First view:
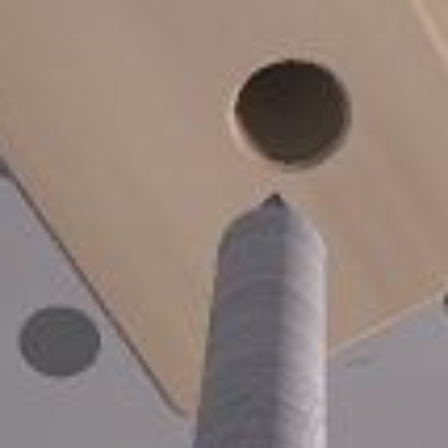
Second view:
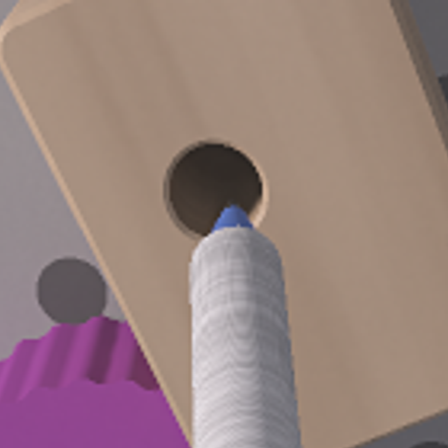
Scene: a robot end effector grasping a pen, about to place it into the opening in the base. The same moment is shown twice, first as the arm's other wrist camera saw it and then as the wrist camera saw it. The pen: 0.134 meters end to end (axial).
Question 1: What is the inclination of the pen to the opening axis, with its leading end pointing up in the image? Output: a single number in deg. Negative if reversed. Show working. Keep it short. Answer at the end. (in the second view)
Leading end at (232, 203)
30 mm back along its center line: (243, 372)
If it were straight, that would be at (218, 318)
The difference has a component of 56.6 px down in the image
At about 13.24 px/mm, that's 56.6 / 13.24 = 4.3 mm
Its rear end leans asin(4.3 / 30) = 8° that way, so its leading end points up in the image
=> 8
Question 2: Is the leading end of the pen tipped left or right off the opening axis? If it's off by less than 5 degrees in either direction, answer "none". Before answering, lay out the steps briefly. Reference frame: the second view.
Leading end at (232, 203)
30 mm back along its center line: (243, 372)
If it were straight, that would be at (218, 318)
The difference has a component of 21.8 px right
At about 13.69 px/mm, that's 21.8 / 13.69 = 1.6 mm
Its rear end leans asin(1.6 / 30) = 3° that way, so its leading end points left
=> none
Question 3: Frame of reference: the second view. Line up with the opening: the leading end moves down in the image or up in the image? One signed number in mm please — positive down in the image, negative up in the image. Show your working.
Leading end at (232, 203), opening at (215, 193)
Gap along the axis ≈ 10.0 mm
Pushed straight in, it lands at (236, 173)
Its miss has a component of 20.1 px up in the image
Scale that way ≈ 11.14 px/mm
Offset = 20.1 / 11.14 = 1.8 mm
=> 1.8
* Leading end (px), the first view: (274, 197)
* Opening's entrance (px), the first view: (290, 115)
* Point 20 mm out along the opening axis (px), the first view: (306, 234)
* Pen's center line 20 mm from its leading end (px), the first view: (268, 294)
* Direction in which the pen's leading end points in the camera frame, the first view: [0.04, -0.42, 0.91]
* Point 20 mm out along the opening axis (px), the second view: (205, 259)
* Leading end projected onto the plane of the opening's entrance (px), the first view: (268, 140)
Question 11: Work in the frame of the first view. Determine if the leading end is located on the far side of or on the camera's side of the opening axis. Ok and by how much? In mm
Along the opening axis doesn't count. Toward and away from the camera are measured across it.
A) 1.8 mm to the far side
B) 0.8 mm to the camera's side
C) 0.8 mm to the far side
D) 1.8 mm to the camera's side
A
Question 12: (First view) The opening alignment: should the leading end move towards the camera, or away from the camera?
Towards
